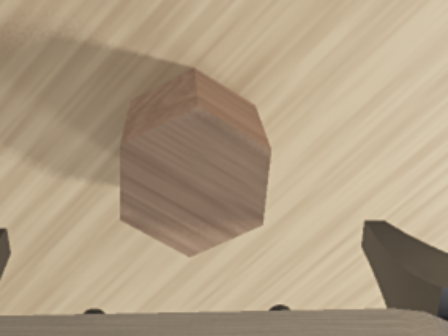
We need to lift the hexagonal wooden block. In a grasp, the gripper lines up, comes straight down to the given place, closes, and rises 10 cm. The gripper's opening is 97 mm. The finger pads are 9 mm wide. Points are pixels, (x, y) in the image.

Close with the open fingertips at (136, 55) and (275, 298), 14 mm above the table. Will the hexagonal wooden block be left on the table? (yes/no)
no
